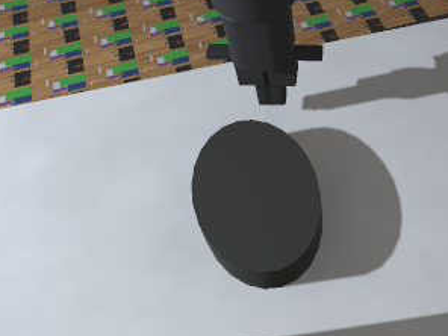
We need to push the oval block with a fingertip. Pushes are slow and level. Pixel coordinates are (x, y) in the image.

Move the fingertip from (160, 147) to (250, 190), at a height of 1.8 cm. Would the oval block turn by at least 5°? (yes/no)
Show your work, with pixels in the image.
In the image, it goes mostly right.
The center of mass is at (257, 198). Projected to the push's height, it's at (256, 193).
The push's line passes through the center of mass.
Pushing right, through the center of mass, slides it with almost no turn.
Answer: no
